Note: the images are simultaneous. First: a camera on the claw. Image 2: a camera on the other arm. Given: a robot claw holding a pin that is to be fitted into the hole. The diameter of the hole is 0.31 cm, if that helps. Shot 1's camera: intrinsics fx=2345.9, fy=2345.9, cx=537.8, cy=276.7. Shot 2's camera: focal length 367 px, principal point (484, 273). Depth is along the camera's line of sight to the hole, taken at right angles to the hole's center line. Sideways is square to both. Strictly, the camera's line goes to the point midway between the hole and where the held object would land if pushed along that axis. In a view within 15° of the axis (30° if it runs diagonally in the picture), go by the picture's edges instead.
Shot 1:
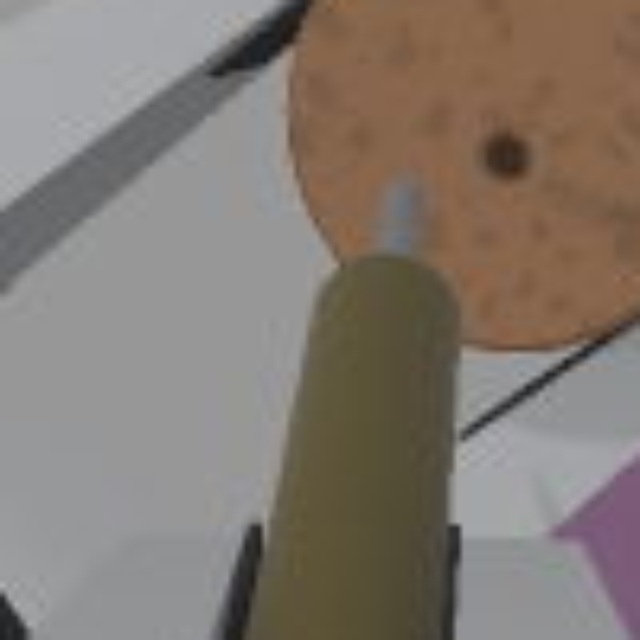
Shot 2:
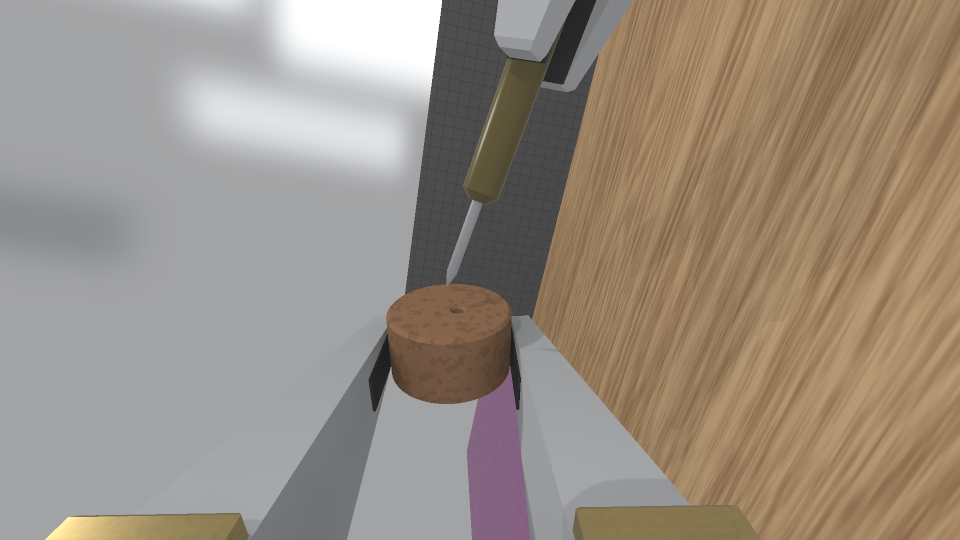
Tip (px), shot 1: (405, 176)
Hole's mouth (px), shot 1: (504, 160)
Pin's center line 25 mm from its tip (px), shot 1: (384, 333)
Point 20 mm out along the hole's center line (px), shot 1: (400, 205)
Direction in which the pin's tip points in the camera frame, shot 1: [-0.01, -0.39, 0.92]
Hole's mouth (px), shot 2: (458, 309)
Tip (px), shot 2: (446, 286)
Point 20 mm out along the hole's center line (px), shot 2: (456, 234)
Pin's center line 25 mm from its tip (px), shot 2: (483, 186)
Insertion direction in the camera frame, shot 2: [-0.01, 0.93, 0.37]
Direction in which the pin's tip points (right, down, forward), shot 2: [-0.35, 0.91, 0.23]
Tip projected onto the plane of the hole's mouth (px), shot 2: (447, 316)
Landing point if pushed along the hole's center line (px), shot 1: (447, 159)
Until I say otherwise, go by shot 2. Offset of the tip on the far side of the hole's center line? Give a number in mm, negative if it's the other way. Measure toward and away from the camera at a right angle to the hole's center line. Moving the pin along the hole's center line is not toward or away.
-3.3
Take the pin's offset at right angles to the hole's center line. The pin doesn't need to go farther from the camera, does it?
Yes, it does.
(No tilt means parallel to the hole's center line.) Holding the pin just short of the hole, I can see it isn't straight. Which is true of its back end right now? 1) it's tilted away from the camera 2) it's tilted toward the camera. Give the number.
1
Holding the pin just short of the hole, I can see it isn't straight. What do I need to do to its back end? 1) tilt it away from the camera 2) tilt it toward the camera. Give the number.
2
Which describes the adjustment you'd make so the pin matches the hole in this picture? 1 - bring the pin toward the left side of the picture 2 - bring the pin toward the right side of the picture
2
